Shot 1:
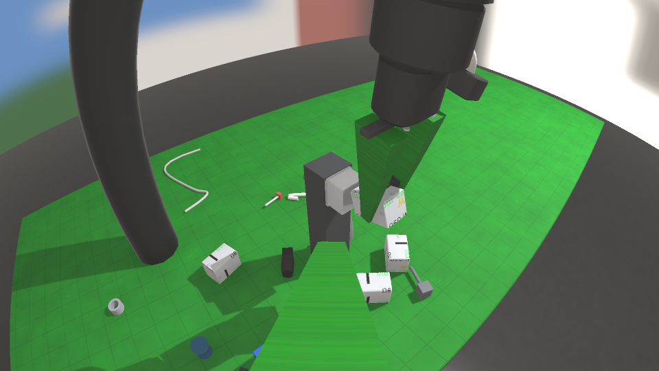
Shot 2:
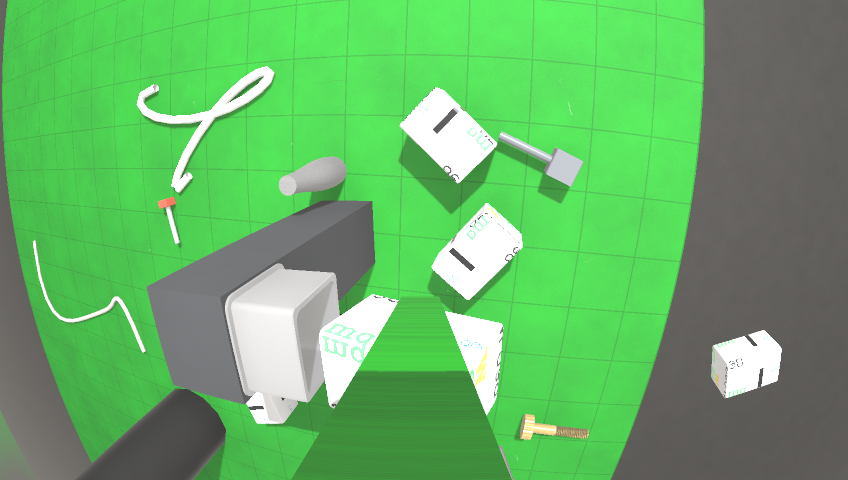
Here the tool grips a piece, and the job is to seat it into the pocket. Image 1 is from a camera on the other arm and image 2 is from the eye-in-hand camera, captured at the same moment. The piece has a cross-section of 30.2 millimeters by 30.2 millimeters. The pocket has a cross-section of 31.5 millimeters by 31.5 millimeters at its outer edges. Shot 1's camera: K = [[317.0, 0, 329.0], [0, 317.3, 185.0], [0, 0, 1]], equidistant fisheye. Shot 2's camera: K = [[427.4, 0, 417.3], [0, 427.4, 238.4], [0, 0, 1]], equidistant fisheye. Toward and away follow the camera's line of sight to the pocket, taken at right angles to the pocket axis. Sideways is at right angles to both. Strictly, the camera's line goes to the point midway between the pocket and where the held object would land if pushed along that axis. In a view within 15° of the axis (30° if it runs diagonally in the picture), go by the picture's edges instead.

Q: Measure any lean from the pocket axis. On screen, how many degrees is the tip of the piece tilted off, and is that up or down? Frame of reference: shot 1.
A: 10°, down

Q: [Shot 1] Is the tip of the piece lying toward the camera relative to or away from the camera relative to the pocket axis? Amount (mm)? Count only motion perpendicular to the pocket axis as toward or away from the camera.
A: Toward, 5.2 mm

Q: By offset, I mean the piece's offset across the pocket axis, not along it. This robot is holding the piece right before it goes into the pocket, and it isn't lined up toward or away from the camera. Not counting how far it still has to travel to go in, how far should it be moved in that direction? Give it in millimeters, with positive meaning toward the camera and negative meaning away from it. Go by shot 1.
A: -5.2 mm

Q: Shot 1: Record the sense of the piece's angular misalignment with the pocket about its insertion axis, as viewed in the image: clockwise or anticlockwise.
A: anticlockwise

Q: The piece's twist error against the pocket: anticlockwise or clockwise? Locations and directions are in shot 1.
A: The twist error is anticlockwise.

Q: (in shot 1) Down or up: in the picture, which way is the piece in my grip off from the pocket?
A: up

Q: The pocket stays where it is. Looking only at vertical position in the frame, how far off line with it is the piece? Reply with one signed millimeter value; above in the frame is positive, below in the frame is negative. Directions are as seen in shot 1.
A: +4.7 mm

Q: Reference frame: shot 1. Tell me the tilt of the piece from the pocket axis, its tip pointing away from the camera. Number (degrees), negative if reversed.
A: 13
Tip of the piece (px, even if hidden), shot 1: (363, 197)
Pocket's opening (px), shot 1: (353, 196)
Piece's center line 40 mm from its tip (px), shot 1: (391, 207)
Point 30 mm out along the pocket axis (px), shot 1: (373, 209)
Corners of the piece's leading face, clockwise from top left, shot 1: (350, 191), (370, 179), (374, 202), (355, 215)
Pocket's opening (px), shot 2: (321, 335)
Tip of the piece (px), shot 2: (351, 349)
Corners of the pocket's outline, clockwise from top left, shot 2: (295, 314), (334, 278), (341, 351), (309, 396)
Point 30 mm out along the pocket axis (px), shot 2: (404, 344)
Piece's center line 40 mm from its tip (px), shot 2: (464, 384)
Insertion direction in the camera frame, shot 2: [-0.98, -0.04, 0.20]
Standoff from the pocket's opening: 14.0 mm
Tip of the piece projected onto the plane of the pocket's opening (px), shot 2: (313, 345)
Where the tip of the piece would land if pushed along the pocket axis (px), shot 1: (353, 191)

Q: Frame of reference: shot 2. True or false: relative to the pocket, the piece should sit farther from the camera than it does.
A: True
